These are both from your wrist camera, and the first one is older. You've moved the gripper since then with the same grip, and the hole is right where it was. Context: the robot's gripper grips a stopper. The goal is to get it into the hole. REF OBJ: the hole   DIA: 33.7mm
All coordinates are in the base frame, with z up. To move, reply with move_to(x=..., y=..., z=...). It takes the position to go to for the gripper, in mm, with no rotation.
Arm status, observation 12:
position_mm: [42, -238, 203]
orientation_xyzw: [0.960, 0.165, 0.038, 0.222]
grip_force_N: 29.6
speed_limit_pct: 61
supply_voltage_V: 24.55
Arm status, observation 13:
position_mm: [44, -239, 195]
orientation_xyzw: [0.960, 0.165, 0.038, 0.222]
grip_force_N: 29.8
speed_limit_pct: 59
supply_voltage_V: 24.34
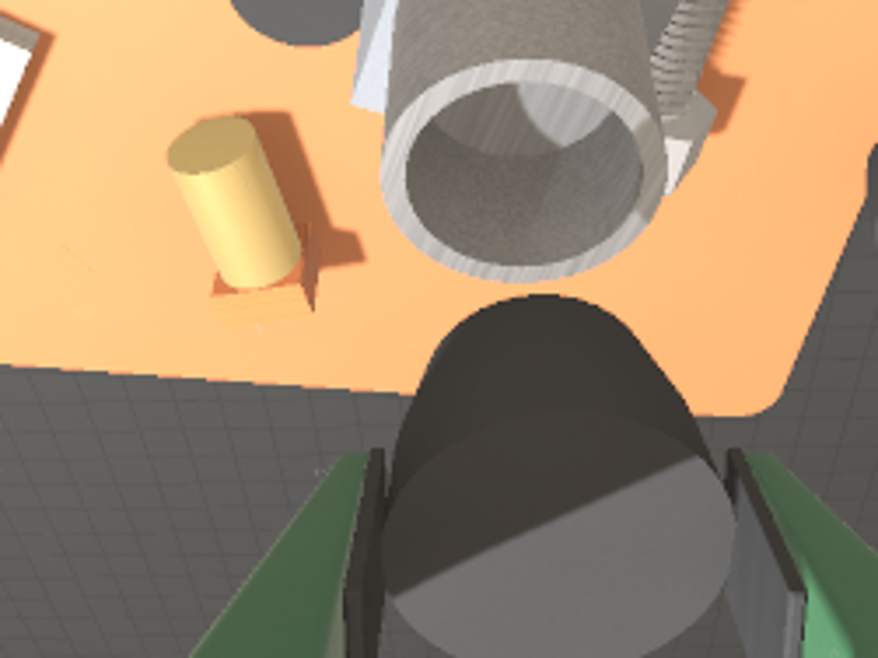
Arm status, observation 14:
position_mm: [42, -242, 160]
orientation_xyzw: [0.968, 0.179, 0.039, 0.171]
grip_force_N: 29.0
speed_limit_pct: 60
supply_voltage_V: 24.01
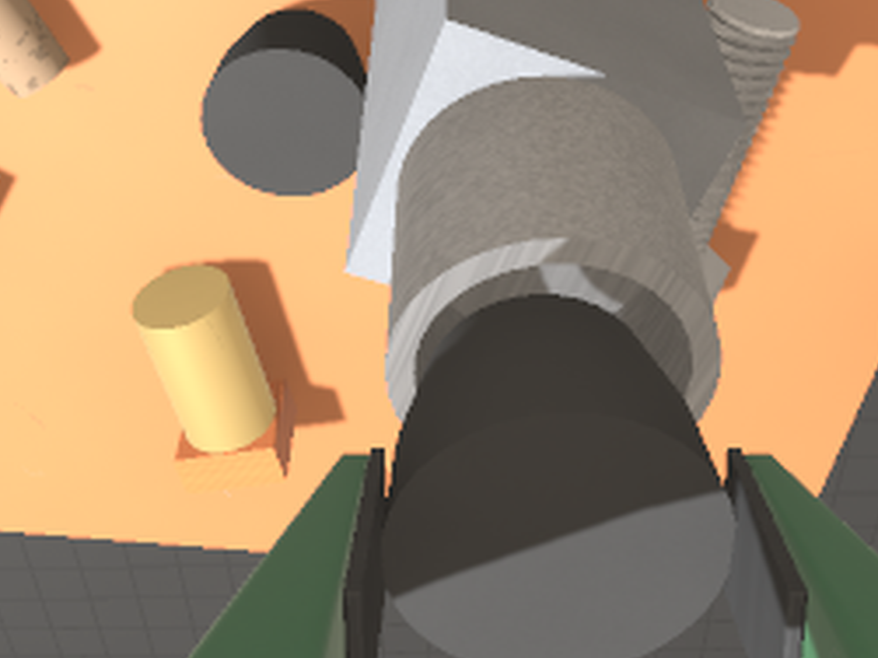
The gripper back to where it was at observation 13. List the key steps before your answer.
Now at [42, -242, 160]
Move by [2, 3, 35]
x: 42 + 2 = 44
y: -242 + 3 = -239
z: 160 + 35 = 195
Answer: move_to(x=44, y=-239, z=195)
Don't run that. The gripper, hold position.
move_to(x=42, y=-242, z=160)
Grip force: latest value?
29.0 N
